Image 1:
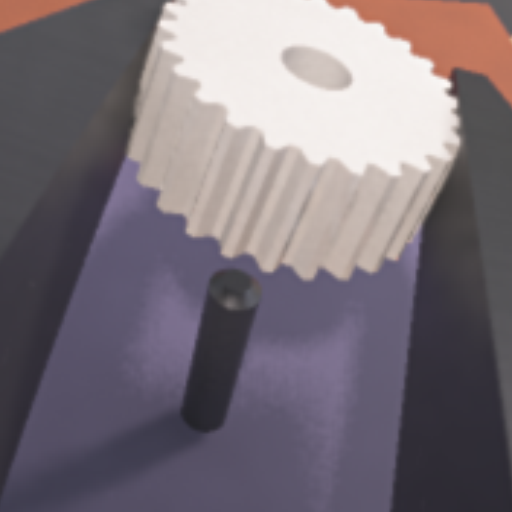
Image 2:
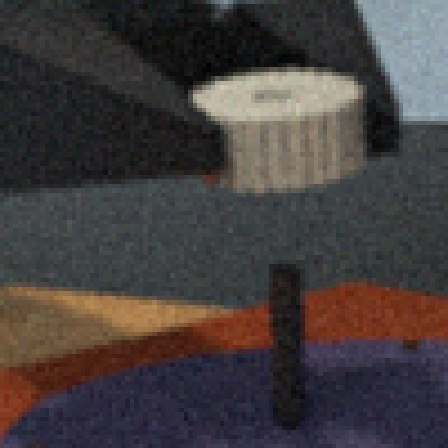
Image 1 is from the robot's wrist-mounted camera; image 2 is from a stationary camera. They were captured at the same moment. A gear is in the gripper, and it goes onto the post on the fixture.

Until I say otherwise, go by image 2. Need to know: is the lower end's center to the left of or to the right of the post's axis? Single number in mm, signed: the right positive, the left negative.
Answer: -1
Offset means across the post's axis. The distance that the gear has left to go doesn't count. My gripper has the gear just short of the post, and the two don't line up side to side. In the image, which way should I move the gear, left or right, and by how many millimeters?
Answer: Right, 1 mm
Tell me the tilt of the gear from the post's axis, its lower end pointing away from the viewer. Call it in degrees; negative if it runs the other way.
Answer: 8
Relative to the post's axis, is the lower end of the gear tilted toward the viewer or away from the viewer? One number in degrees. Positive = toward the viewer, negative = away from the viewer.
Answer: -8
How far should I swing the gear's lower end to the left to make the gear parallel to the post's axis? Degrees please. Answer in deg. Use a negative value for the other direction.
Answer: 3
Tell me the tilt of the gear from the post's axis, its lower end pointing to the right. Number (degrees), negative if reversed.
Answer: 3
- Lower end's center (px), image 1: (274, 168)
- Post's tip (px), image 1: (237, 280)
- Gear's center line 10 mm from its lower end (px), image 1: (304, 96)
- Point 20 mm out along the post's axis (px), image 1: (267, 165)
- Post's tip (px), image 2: (285, 263)
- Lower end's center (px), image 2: (279, 163)
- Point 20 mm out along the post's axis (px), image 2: (283, 162)
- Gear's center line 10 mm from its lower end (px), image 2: (276, 114)
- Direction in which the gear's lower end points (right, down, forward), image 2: [0.11, 0.94, 0.33]
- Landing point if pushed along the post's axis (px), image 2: (282, 263)
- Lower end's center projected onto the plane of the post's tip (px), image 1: (243, 282)
